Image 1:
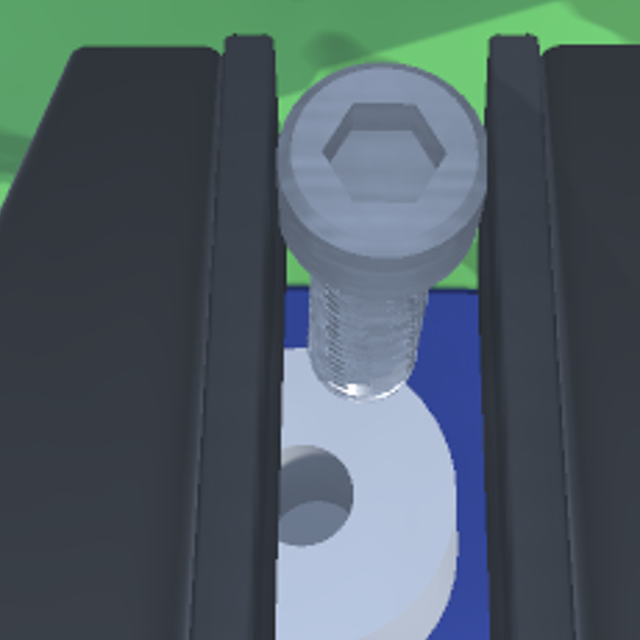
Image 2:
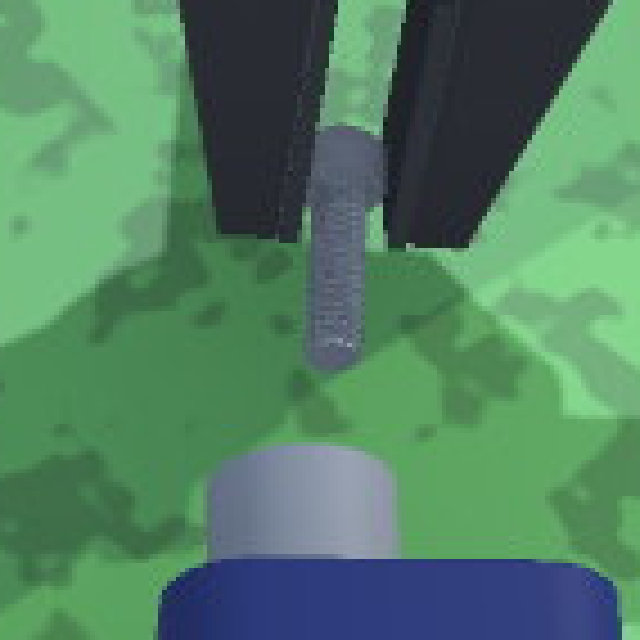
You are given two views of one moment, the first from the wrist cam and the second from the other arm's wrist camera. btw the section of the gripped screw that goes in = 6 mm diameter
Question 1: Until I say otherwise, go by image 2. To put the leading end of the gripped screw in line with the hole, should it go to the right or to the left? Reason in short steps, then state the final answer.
Tip at x=332, y=357, hole at x=300, y=487
Gap along the axis ≈ 17.0 mm
Pushed straight in, it lands at x=338, y=505
Its miss has a component of 37.7 px to the right
Scale that way ≈ 10.13 px/mm
Offset = 37.7 / 10.13 = 3.7 mm
So: Left
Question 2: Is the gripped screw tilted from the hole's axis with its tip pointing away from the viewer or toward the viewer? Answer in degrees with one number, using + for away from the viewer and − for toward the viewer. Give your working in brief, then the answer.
Tip at x=332, y=357
20 mm back along its center line: x=340, y=197
If it were straight, that would be at x=326, y=193
The difference has a component of 4.1 px away from the viewer
At about 5.32 px/mm, that's 4.1 / 5.32 = 0.8 mm
Its tail end leans asin(0.8 / 20) = 2° that way, so its tip points toward the viewer
So: -2
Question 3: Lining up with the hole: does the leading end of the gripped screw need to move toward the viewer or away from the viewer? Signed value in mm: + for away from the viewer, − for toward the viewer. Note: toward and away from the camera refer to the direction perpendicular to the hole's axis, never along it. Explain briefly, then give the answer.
Image 2: tip at x=332, y=357, hole at x=300, y=487
Image 1: tip at x=362, y=351, hole at x=302, y=495
Let g be the gap along the axis, d the offset away from image 2's camera, and s the offset to the right in image 2
s ≈ 3.7 mm
In image 2 it looks 13.2 mm out along the axis: 0.89 g - 0.45 d = 13.2
In image 1 it looks 6.4 mm out along the axis: 0.25 g + 0.88 d - 0.41 s = 6.4
Solving: g = 16.9 mm, d = 4.2 mm
So: -4.2
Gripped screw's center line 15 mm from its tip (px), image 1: x=373, y=249
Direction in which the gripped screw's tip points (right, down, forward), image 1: [-0.04, 0.41, 0.91]
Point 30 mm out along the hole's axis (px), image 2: x=291, y=229
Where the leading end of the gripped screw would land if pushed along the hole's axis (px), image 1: x=374, y=435
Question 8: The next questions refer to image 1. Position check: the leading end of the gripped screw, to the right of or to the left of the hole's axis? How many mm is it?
4.3 mm right
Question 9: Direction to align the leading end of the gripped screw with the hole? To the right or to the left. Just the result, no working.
Left
